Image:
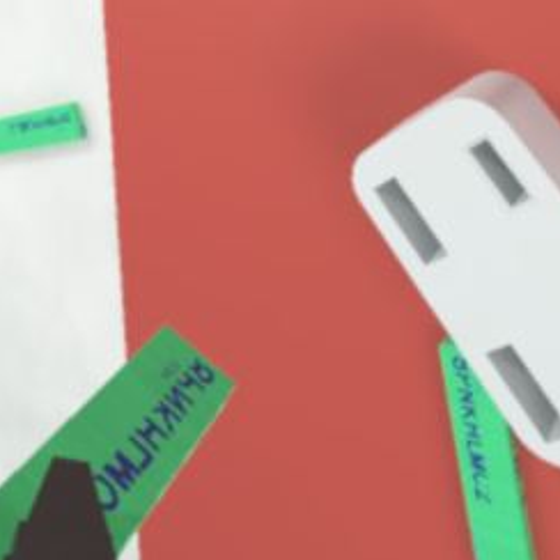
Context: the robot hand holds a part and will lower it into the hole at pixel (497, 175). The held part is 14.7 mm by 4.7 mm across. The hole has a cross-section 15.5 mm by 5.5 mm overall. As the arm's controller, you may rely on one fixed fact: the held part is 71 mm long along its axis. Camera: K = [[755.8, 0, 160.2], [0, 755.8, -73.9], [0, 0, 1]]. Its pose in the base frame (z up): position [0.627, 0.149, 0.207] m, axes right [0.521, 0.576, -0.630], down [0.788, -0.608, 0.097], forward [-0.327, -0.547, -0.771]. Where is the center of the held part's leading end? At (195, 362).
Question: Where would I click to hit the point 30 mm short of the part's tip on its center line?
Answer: (109, 464)
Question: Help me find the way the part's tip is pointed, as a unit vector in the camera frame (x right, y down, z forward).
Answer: [0.43, 0.06, 0.90]
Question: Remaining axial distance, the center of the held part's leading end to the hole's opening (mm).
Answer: 84.1 mm
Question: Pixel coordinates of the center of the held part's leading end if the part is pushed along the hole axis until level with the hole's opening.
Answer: (390, 184)
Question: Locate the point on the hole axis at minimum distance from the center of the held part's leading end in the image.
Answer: (335, 374)
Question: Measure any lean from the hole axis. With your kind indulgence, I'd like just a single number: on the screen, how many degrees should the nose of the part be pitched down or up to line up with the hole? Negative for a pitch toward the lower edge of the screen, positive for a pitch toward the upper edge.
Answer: +10°
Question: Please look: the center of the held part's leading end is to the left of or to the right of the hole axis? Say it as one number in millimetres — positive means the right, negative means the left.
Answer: -25.6
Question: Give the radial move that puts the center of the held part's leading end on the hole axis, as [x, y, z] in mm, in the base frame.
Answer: [9.6, 25.8, 0.0]
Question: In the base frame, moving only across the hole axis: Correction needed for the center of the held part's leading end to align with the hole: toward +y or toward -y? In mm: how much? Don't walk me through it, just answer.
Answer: +y, 25.8 mm
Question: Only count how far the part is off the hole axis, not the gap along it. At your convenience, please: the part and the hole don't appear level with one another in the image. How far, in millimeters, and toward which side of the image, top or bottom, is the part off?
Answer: Toward the bottom, 10.2 mm
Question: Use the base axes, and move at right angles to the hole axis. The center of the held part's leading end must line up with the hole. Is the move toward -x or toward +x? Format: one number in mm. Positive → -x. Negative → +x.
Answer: -9.6
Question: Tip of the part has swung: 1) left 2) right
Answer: 1
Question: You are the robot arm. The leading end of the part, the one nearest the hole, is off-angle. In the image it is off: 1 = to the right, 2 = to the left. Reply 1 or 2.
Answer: 2
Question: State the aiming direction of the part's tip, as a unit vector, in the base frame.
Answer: [-0.02, -0.28, -0.96]
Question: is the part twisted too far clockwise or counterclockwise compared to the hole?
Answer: counterclockwise
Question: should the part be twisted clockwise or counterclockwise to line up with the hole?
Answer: clockwise
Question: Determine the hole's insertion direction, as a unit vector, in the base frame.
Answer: [0.00, 0.00, -1.00]
